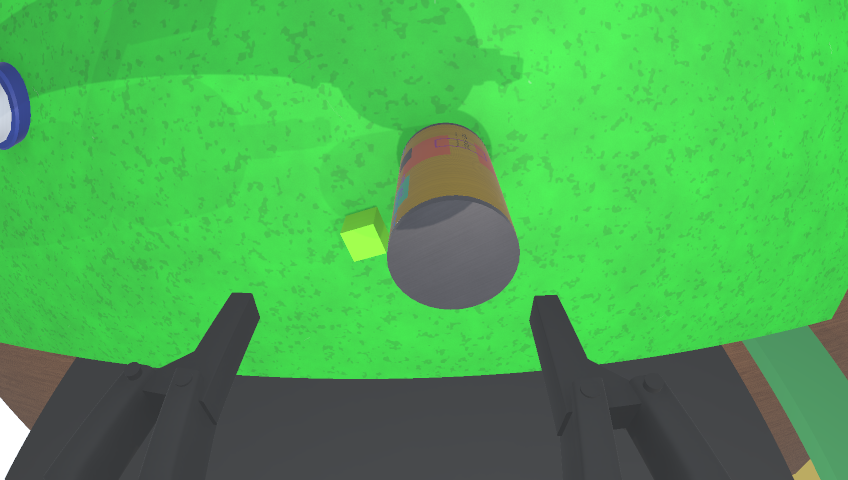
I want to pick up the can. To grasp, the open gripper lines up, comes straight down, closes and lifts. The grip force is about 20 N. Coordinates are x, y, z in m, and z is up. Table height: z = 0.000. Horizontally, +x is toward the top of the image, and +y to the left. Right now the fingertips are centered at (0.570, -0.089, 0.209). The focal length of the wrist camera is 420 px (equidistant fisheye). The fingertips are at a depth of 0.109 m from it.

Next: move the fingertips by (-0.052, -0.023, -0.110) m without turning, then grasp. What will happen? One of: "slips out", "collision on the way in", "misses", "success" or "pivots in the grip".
success

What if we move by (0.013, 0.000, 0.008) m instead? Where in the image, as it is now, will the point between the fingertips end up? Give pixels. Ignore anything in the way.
(384, 291)

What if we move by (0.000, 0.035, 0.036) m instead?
(220, 413)

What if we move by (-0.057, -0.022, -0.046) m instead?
(454, 335)

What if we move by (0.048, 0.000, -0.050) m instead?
(396, 82)
